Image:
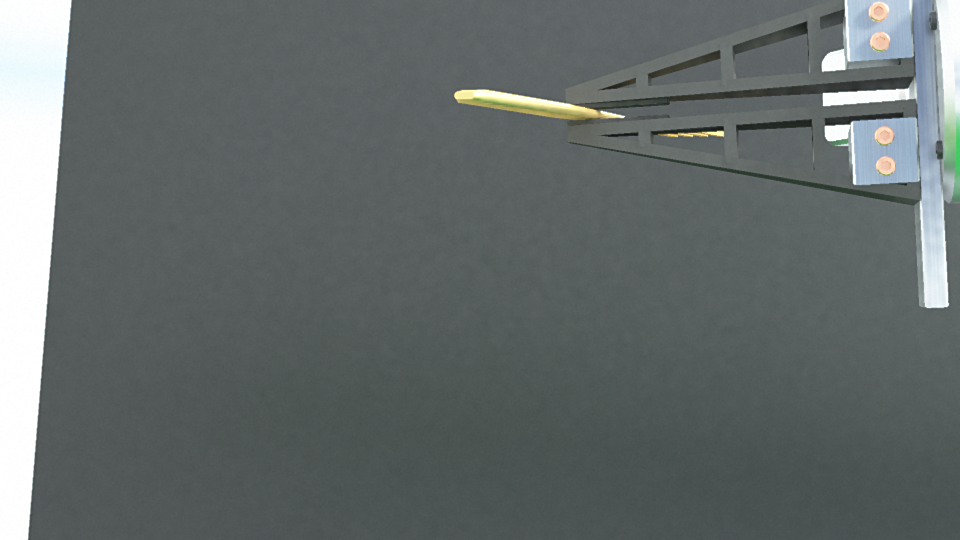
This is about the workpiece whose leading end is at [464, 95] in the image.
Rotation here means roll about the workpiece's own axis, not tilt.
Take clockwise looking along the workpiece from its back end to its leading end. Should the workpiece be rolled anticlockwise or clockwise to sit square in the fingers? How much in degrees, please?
5° clockwise

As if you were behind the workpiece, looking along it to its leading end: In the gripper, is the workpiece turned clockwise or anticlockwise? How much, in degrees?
5° anticlockwise
